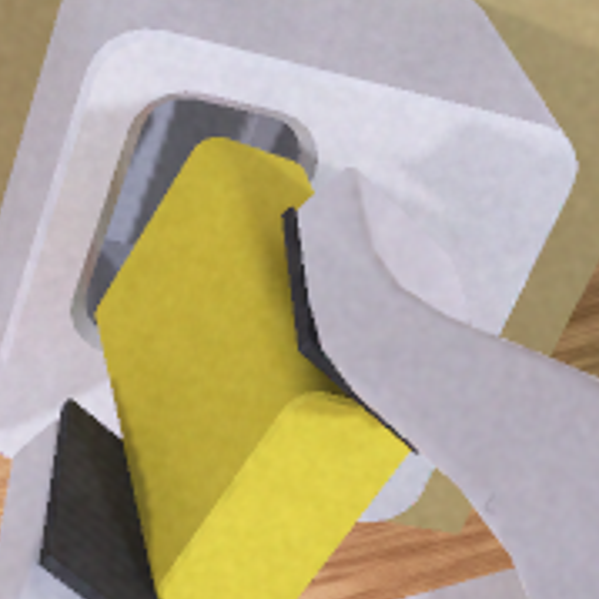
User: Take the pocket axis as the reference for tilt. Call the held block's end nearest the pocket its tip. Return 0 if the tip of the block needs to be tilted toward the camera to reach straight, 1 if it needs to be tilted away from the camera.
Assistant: 1
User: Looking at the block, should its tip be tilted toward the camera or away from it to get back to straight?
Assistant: away
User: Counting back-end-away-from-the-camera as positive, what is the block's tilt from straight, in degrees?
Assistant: 6 degrees
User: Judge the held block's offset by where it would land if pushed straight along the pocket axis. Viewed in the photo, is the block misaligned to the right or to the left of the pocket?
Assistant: Right
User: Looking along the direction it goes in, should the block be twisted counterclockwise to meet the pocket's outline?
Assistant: Yes.
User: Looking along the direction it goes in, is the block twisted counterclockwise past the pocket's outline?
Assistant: No.
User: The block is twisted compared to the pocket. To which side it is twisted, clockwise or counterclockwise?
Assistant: Clockwise
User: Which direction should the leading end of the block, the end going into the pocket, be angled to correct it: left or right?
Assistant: right
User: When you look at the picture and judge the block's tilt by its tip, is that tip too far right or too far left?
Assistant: The tip is too far left.
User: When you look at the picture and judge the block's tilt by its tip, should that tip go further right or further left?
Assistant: The tip should go further right.
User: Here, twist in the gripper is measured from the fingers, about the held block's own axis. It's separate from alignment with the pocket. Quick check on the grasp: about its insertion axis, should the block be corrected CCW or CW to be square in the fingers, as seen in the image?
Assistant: CW
